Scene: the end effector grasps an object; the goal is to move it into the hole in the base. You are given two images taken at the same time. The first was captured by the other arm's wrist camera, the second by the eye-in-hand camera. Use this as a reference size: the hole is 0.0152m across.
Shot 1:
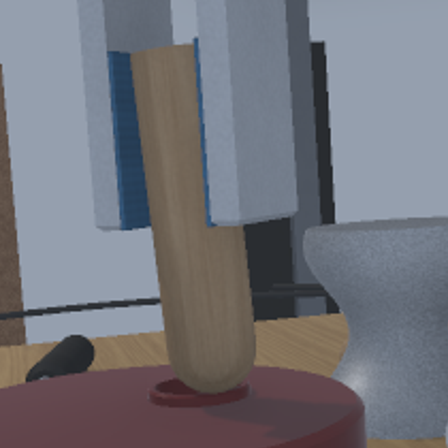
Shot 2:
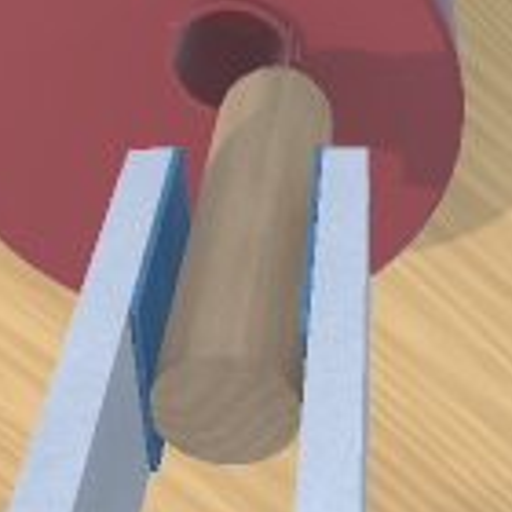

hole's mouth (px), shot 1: [198, 384]
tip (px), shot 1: [216, 390]
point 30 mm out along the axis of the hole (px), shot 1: [185, 209]
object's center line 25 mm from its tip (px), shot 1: [198, 239]
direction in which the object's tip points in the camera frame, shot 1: [0.12, 0.98, 0.13]
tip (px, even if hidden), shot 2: [280, 92]
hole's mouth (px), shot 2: [231, 61]
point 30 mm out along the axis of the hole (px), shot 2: [201, 192]
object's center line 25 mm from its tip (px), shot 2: [260, 211]
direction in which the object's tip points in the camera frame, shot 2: [0.04, -0.51, 0.86]
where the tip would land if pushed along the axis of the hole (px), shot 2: [280, 92]
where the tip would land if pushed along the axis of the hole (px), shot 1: [216, 392]
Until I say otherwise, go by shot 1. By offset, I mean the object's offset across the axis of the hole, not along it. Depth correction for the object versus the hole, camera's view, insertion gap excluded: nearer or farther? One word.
farther
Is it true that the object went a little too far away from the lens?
No
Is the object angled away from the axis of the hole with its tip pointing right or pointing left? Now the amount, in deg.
3° right
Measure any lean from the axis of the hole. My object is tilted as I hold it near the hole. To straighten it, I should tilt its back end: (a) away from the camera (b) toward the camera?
a
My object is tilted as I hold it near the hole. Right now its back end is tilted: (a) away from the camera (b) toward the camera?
b
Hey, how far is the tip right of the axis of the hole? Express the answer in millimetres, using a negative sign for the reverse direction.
3.0
